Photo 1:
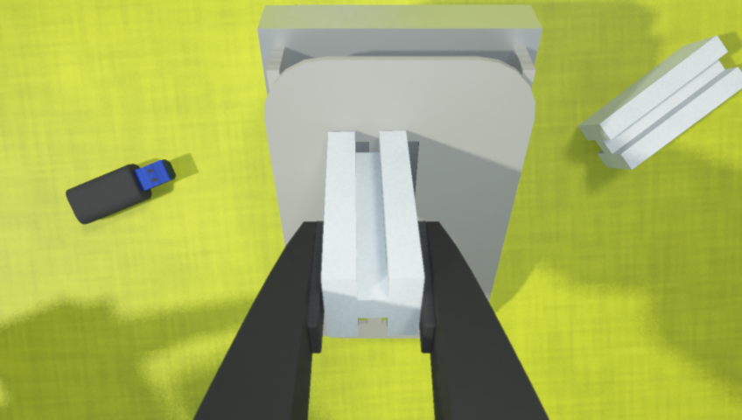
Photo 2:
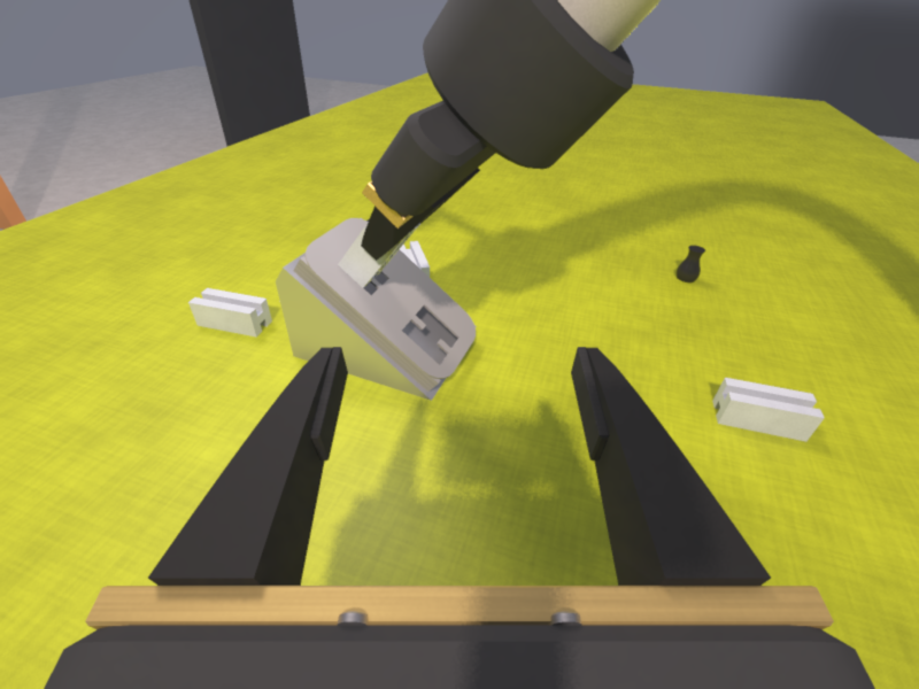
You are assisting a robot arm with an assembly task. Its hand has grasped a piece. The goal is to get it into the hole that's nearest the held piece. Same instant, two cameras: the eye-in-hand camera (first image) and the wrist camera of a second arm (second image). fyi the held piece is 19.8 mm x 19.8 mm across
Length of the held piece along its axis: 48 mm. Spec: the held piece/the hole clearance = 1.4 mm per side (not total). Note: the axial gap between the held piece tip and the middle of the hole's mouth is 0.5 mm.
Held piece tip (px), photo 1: [367, 161]
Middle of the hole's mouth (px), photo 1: [375, 175]
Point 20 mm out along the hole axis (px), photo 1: [376, 226]
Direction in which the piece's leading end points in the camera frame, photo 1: [-0.03, -0.70, 0.71]
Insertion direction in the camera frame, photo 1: [0.00, -0.70, 0.72]
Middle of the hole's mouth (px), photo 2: [366, 273]
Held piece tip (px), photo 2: [359, 269]
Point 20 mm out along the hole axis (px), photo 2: [382, 254]
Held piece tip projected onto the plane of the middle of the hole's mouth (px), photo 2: [358, 269]
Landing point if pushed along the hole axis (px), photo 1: [367, 160]
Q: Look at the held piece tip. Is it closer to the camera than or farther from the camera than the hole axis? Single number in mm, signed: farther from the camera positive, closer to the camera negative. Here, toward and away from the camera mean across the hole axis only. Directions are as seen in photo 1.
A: -5.0
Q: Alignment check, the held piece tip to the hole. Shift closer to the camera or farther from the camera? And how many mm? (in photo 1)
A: Farther, 5.0 mm
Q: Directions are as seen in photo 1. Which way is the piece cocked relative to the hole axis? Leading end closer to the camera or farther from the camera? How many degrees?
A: Closer, 1°
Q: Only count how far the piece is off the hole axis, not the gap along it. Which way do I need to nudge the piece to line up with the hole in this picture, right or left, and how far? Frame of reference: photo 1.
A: Right, 2.2 mm
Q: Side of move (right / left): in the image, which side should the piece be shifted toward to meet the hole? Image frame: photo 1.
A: Right
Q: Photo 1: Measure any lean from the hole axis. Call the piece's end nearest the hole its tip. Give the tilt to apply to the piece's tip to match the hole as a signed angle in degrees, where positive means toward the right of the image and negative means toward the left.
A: +2°
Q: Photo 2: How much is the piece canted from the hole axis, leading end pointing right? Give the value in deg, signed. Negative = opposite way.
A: -1
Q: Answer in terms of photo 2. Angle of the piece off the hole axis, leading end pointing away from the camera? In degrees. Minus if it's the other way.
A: -1
